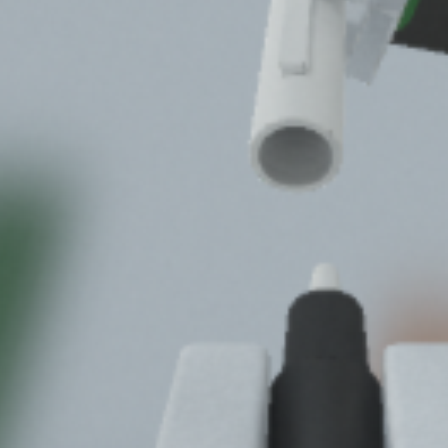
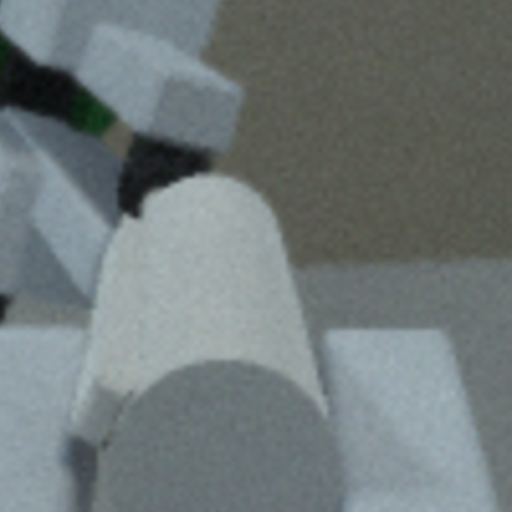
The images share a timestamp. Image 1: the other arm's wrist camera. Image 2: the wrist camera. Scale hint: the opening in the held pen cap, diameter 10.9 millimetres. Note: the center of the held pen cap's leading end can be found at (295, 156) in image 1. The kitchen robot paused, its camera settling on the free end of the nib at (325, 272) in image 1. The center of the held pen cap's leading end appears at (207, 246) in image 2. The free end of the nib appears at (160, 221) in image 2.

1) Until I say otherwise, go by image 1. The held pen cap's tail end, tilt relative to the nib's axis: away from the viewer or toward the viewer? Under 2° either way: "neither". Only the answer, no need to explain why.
neither
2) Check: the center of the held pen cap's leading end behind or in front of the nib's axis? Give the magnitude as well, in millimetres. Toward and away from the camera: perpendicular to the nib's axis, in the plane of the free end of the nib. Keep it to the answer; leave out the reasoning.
4 mm behind
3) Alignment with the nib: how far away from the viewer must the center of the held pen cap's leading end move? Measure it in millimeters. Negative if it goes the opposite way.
-4
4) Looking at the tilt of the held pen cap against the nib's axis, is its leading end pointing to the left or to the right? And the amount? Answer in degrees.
2° left
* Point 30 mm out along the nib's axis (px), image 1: (325, 118)
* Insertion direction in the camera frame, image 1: [0.00, 0.52, -0.86]
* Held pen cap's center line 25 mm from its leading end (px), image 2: (213, 327)
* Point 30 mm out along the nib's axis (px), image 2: (150, 286)
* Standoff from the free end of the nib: 26 mm
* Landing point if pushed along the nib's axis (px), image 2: (207, 195)
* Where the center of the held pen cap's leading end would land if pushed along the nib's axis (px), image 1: (290, 297)
